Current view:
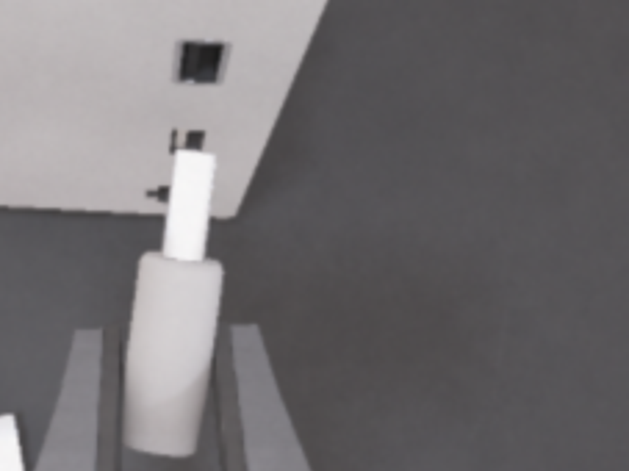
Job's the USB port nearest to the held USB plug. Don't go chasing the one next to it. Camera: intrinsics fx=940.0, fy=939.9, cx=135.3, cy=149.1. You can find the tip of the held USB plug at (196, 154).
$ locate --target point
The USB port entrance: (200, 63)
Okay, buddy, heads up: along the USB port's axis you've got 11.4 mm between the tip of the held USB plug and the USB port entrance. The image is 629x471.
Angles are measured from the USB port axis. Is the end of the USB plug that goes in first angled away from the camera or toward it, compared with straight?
toward
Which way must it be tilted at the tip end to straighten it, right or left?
left
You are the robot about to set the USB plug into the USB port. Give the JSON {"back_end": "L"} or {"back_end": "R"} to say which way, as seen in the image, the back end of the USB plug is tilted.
{"back_end": "L"}
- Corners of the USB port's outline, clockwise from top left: (182, 41), (224, 43), (216, 83), (177, 81)
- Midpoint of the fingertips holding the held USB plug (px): (167, 352)
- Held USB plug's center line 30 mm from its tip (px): (161, 416)
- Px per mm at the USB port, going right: 8.4
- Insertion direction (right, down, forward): [0.05, -0.95, 0.30]
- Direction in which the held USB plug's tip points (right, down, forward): [0.14, -0.99, 0.06]
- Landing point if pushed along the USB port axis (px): (200, 63)
